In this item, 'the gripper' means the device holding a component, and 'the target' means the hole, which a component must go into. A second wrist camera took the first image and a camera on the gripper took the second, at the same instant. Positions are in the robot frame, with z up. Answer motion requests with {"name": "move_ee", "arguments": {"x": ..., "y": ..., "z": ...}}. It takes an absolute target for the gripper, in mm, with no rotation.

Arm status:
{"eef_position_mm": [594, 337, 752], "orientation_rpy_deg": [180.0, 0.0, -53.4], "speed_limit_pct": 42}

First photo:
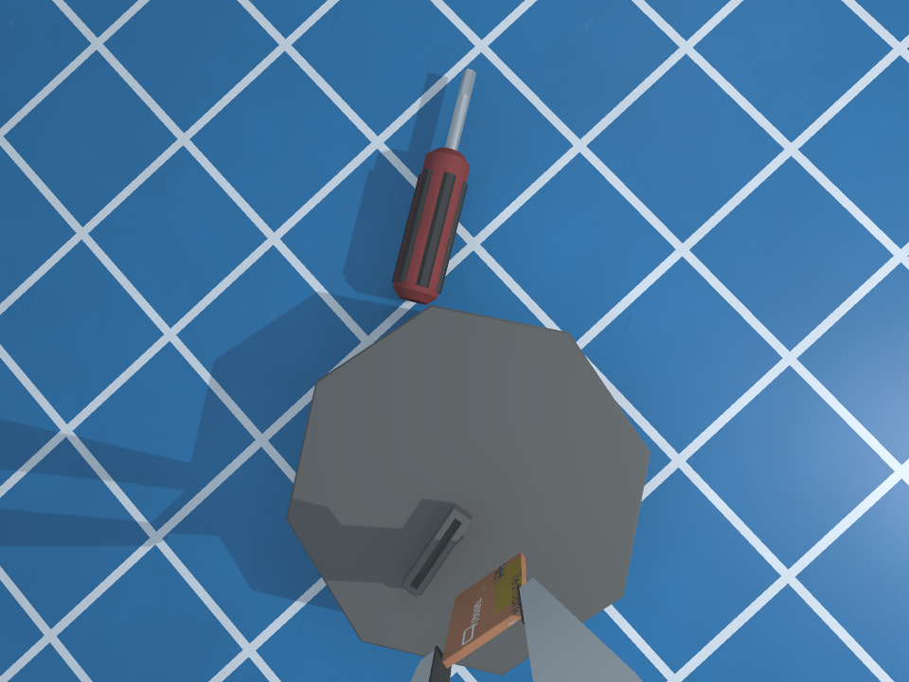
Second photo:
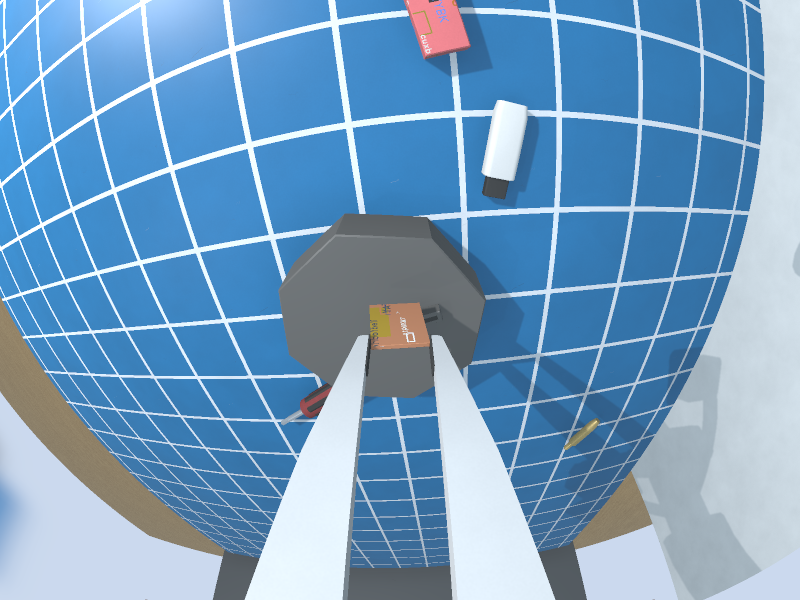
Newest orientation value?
[180.0, 0.0, -53.4]
